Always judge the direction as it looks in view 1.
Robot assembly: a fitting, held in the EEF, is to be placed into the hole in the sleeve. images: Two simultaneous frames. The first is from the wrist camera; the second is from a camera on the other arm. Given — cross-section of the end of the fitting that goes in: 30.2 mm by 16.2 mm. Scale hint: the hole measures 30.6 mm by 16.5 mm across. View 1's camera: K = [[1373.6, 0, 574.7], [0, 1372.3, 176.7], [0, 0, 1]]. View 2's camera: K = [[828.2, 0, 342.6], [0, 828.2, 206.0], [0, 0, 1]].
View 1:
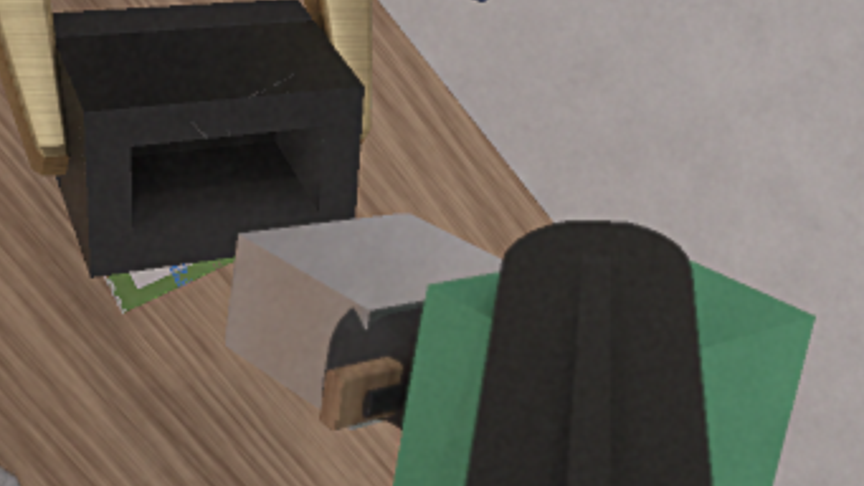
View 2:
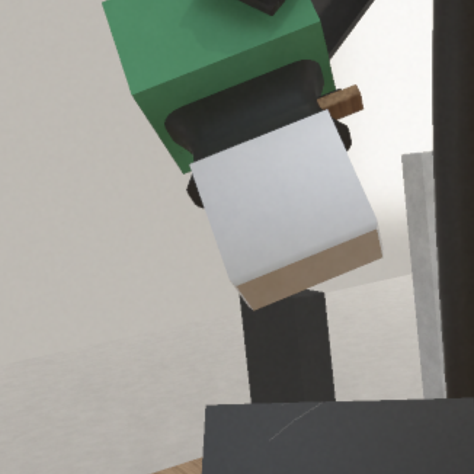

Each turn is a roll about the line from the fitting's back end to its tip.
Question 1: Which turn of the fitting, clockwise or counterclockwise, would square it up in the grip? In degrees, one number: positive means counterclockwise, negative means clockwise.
+16.5

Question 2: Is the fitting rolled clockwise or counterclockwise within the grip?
Clockwise

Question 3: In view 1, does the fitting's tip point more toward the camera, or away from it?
Away
